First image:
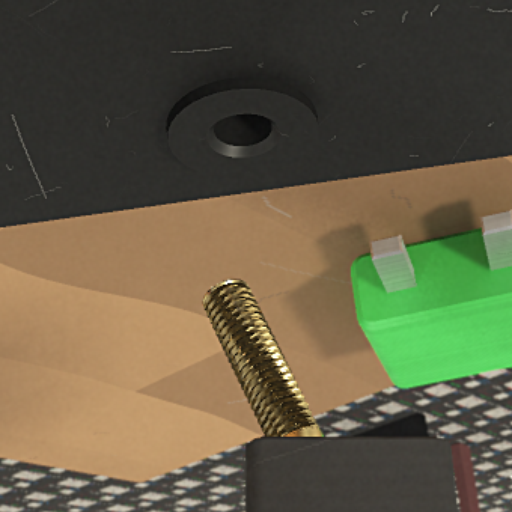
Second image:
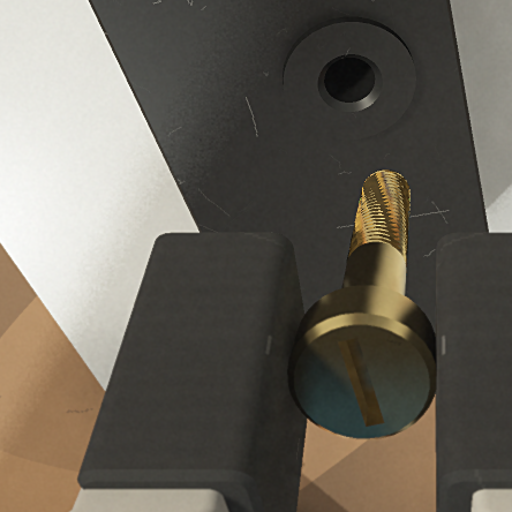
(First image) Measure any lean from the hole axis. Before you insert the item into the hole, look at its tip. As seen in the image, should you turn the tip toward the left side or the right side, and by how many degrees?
The right side, 17 degrees

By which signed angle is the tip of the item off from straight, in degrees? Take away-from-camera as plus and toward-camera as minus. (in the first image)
+8°

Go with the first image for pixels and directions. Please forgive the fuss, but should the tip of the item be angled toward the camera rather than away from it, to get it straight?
Yes

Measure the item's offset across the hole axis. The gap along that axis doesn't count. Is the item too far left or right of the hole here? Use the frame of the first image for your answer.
left

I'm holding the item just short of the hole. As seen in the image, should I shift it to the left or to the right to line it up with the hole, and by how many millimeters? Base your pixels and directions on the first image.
To the right, 4.3 mm

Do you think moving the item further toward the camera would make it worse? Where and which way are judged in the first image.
No
